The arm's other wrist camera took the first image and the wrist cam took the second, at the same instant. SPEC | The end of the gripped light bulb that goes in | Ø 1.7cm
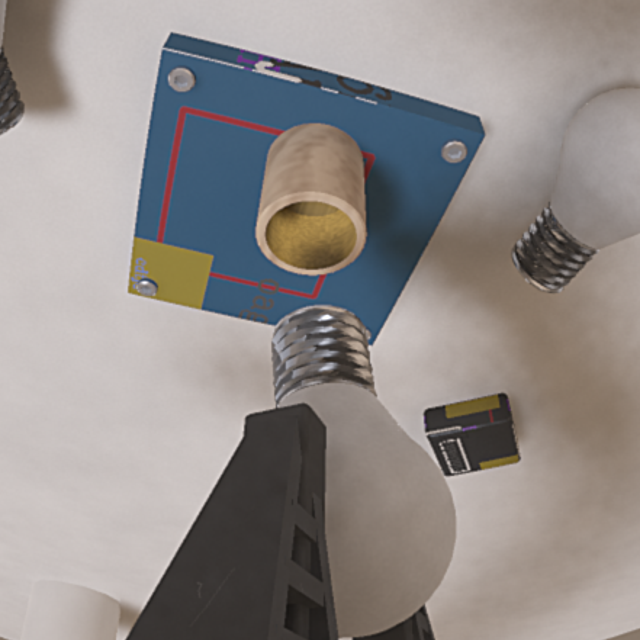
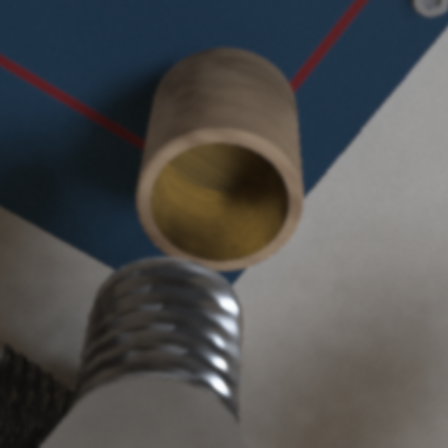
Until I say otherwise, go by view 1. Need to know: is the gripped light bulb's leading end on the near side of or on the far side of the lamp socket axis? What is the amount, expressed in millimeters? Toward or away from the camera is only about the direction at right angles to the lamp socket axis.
Far side, 4.7 mm
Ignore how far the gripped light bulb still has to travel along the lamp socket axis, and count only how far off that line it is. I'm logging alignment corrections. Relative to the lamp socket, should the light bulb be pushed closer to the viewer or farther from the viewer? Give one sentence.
It should be pushed closer to the viewer.
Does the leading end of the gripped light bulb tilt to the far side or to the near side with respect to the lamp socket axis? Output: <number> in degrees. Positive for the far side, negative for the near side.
1
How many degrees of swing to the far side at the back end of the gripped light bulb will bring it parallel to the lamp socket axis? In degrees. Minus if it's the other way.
1
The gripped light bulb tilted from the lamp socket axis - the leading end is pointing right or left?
Left
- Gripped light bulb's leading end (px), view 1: [318, 335]
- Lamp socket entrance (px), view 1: [310, 236]
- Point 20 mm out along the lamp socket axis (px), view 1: [306, 313]
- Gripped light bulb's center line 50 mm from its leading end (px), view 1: [352, 612]
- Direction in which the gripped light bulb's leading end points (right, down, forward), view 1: [-0.11, -0.64, 0.76]
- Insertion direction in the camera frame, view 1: [0.00, -0.66, 0.75]
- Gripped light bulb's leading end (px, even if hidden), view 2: [167, 310]
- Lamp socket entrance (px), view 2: [220, 203]
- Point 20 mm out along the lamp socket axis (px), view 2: [214, 303]
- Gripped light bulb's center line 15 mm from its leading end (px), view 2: [154, 423]
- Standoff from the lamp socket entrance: 20.8 mm
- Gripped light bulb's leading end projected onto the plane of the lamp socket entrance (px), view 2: [179, 205]
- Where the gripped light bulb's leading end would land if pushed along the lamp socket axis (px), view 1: [321, 255]
